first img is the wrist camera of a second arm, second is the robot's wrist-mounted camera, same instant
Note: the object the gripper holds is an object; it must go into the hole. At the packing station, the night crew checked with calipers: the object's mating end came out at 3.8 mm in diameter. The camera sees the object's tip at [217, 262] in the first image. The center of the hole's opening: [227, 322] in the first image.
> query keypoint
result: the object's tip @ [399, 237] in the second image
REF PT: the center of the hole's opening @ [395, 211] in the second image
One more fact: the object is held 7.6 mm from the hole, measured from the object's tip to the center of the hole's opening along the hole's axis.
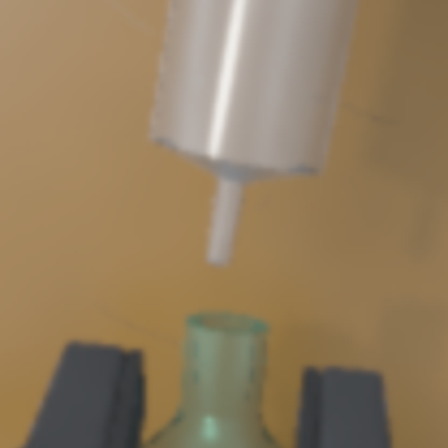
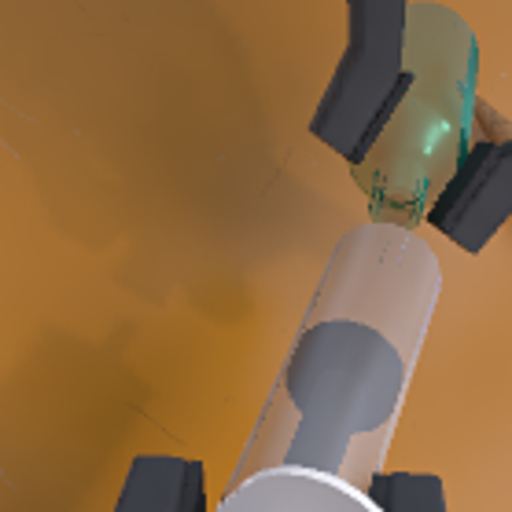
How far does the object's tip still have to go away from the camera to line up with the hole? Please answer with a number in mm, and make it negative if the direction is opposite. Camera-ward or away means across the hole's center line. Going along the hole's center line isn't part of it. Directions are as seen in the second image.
-0.7
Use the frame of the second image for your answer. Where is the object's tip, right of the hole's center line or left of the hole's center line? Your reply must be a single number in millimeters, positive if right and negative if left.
1.8
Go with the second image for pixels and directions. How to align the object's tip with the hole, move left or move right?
Left
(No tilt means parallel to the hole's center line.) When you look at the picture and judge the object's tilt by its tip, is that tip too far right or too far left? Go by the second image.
The tip is too far right.
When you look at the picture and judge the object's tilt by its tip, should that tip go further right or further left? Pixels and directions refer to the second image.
The tip should go further left.
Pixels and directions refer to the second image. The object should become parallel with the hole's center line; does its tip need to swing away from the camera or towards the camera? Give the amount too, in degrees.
0 deg
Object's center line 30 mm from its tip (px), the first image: [261, 14]
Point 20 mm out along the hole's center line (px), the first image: [240, 164]
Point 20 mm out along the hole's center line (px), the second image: [384, 268]
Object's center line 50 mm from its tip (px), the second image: [338, 395]
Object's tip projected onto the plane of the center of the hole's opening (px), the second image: [403, 215]
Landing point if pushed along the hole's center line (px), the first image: [212, 321]
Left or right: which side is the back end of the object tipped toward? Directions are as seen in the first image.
Right
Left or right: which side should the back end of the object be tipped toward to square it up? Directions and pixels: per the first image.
Left
